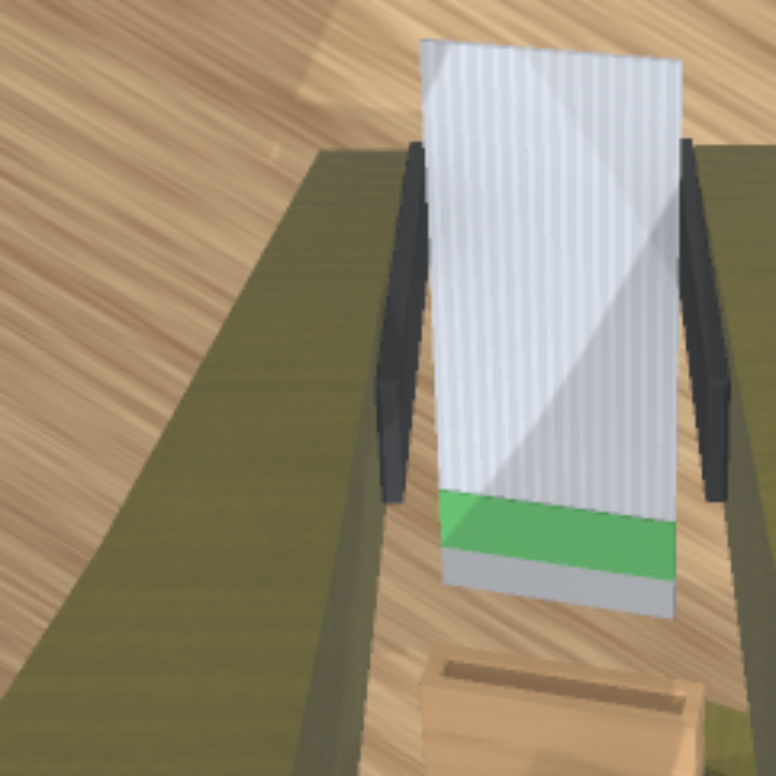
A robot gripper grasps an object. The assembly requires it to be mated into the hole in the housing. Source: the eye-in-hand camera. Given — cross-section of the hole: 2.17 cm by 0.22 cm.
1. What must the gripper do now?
It's lined up and straight, so push it straight in.
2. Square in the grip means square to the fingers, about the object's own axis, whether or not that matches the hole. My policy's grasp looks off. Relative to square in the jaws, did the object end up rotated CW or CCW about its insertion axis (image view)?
CW
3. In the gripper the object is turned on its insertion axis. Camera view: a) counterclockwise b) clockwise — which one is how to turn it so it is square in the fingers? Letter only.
a
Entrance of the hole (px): (561, 684)
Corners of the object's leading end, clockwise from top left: (446, 576), (675, 611), (673, 619), (443, 583)
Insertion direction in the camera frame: [0.04, 0.92, 0.39]
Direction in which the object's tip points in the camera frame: [0.03, 0.92, 0.39]
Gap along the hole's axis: 9.9 mm
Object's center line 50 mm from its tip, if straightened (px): (543, 74)
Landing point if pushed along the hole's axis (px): (560, 686)
